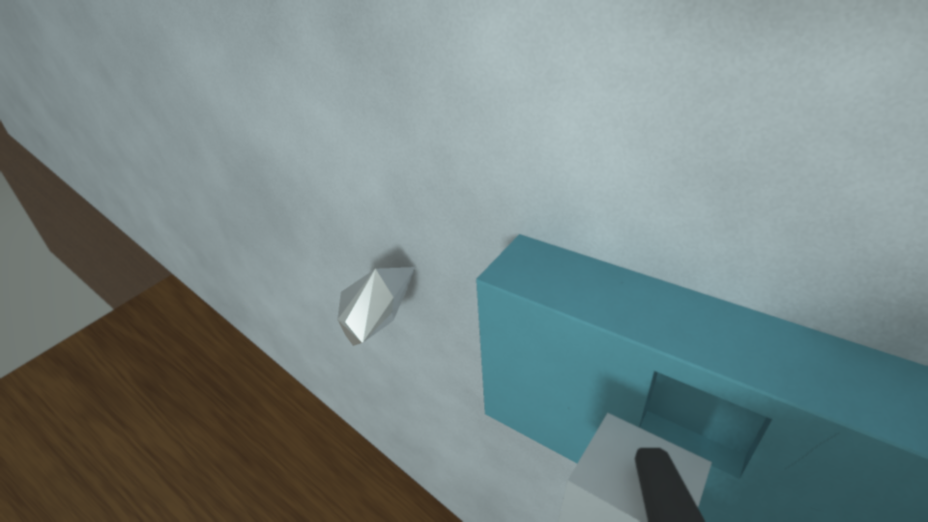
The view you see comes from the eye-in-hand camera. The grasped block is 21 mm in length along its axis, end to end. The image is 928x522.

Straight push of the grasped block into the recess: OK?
Not yet. Tilt the grasped block's tail end 11° farther from the camera, pivoting on its leading end. Move the grasped block 6.3 mm right and 5.9 mm closer to the camera. Then push it straight in.

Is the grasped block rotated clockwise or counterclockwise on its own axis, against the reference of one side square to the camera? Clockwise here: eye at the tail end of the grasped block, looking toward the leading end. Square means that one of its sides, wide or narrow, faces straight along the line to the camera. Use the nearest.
Counterclockwise

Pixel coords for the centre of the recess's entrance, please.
(697, 425)

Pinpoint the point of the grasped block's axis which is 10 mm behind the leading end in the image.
(630, 503)

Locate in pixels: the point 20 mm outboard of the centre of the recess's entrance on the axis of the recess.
(670, 501)

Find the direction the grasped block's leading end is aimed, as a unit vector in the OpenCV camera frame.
[0.57, -0.38, 0.73]

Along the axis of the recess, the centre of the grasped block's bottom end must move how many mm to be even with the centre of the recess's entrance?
12.8 mm

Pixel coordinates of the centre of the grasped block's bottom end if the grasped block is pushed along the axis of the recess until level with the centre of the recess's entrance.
(663, 427)

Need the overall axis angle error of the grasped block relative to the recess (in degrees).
11°
